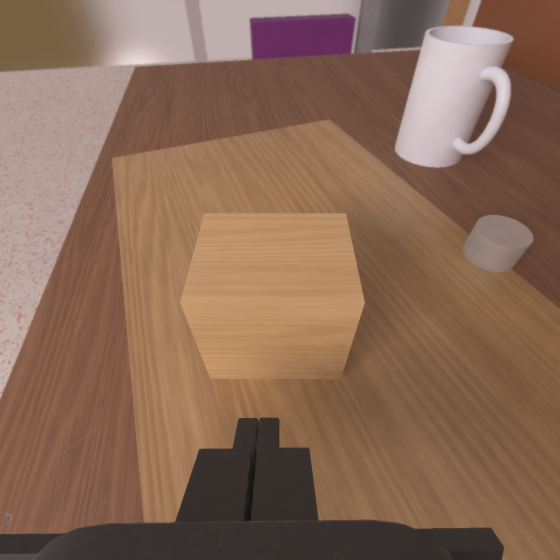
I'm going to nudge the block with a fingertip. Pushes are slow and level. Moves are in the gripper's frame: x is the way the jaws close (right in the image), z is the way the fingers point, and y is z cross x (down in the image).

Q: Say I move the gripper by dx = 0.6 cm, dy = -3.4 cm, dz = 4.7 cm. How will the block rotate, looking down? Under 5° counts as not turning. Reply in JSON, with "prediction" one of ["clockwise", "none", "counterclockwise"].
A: {"prediction": "none"}

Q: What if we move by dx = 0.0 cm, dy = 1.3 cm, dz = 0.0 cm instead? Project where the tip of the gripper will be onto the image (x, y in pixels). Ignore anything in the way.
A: (259, 452)

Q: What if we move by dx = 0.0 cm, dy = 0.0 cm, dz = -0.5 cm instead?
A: (258, 434)

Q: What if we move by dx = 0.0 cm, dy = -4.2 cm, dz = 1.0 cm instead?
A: (257, 330)
